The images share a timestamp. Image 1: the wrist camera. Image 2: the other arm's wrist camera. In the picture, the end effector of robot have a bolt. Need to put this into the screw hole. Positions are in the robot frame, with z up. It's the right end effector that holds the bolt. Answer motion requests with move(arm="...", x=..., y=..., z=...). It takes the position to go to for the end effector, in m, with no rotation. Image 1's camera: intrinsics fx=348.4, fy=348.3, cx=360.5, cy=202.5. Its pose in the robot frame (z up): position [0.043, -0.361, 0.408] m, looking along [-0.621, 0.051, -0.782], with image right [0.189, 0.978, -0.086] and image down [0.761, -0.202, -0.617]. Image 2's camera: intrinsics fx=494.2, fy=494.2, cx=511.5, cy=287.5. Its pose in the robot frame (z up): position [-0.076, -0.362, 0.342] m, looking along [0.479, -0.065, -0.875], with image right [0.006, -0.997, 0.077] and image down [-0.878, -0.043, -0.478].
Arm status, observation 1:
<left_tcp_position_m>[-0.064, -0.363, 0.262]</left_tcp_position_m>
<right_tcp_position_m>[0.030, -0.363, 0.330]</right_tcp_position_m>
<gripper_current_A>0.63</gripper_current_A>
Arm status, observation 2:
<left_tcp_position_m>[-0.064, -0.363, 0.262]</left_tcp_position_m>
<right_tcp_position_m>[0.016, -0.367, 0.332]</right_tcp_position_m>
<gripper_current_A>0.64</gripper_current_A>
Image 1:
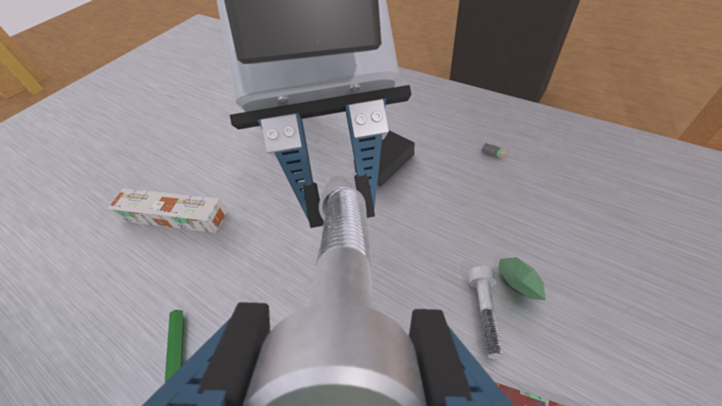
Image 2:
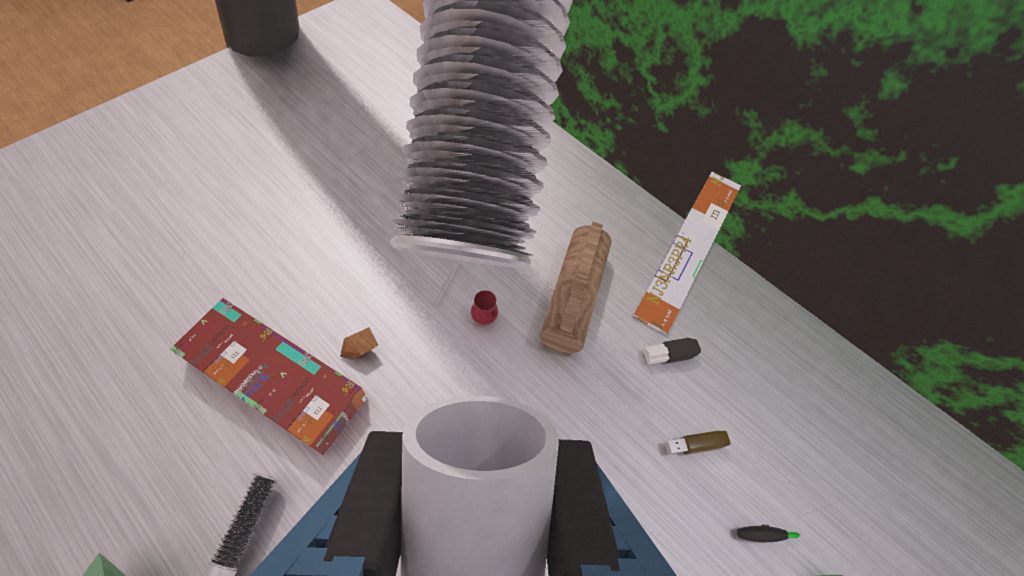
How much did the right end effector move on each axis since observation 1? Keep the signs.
[-0.014, -0.004, 0.002]

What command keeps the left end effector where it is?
move(arm="left", x=-0.064, y=-0.363, z=0.262)

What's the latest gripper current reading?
0.64 A

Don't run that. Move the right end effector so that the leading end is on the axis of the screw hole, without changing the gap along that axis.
move(arm="right", x=0.019, y=-0.370, z=0.329)
